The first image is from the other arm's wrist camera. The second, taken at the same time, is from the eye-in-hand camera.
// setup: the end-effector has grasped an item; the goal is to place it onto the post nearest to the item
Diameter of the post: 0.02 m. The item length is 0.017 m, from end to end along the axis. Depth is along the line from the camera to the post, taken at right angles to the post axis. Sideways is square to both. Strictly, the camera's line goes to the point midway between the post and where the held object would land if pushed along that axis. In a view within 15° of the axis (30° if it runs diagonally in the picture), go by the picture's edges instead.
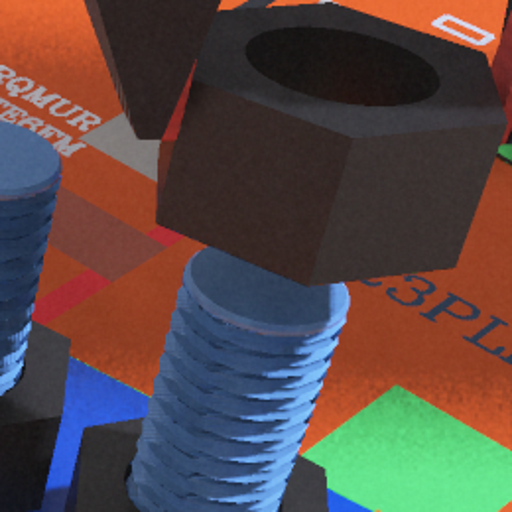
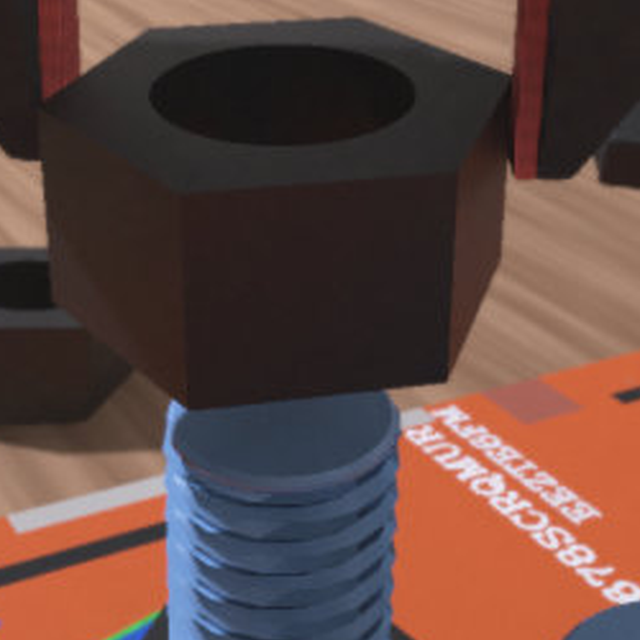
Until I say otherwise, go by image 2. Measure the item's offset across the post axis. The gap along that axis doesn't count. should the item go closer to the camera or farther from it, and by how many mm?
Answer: closer to the camera, 1.8 mm
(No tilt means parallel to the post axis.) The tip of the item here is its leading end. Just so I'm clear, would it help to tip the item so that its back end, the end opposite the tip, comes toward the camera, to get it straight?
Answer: No
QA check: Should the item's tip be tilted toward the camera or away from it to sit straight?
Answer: The tip should be tilted 3° toward the camera.
